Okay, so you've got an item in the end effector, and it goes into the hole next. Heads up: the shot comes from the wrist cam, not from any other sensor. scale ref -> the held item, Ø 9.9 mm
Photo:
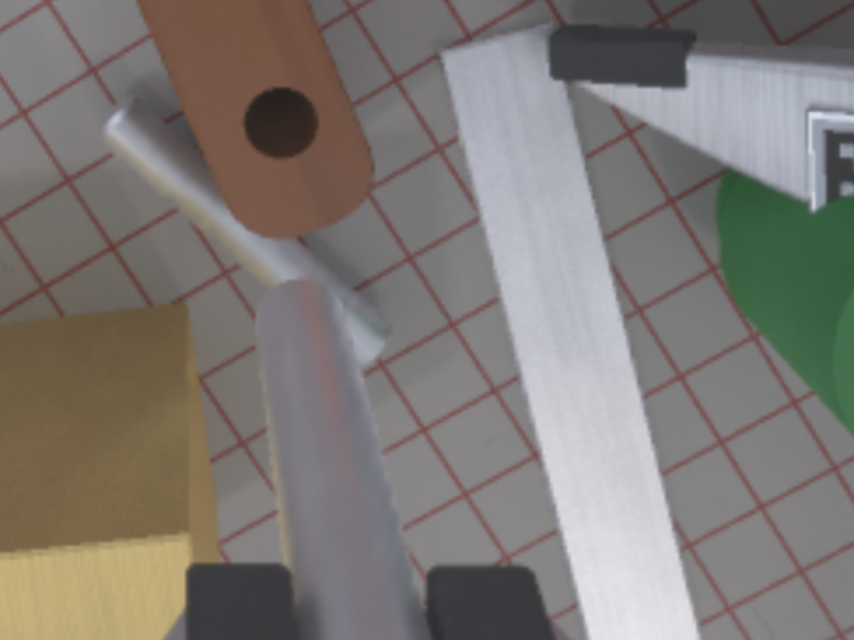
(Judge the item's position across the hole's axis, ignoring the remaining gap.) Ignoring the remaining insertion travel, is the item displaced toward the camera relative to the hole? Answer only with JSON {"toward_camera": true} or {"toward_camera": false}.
{"toward_camera": false}

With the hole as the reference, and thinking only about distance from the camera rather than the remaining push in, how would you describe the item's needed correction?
Closer to the camera

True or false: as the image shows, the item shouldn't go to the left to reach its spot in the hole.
True
